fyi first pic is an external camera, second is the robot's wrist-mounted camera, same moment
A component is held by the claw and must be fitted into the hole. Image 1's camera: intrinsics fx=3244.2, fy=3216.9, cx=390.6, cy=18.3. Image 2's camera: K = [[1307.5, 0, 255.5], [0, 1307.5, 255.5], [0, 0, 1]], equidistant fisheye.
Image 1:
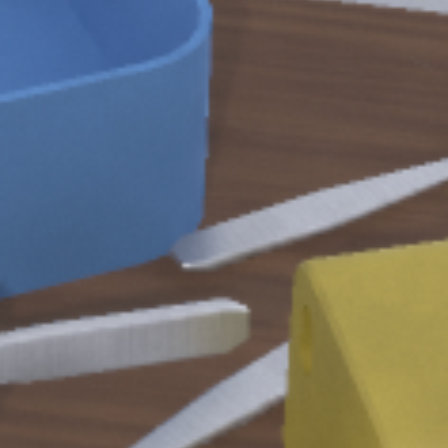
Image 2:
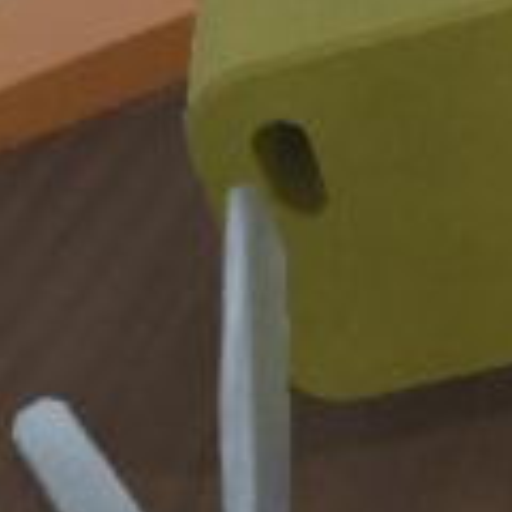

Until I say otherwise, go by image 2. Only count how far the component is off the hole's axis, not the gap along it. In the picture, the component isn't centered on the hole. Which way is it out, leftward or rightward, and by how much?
Leftward, 4.0 mm
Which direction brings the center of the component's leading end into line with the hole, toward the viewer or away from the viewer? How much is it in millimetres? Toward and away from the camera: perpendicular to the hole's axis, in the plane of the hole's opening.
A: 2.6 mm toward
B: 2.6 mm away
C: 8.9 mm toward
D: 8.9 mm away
B
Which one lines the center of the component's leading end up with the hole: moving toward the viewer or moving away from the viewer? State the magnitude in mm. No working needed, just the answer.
2.6 mm away
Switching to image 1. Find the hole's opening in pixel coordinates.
(306, 341)
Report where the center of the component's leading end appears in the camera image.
(246, 322)
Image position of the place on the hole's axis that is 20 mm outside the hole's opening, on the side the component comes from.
(198, 357)
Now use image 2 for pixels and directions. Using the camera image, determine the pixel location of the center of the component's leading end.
(255, 205)
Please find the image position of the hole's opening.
(290, 172)
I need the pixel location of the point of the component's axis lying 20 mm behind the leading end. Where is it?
(255, 322)
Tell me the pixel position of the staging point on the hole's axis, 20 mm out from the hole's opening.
(294, 276)
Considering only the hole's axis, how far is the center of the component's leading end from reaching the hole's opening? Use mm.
10.4 mm
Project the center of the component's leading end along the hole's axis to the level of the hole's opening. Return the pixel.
(255, 155)
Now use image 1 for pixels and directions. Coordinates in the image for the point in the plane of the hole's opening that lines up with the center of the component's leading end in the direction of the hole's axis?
(302, 314)
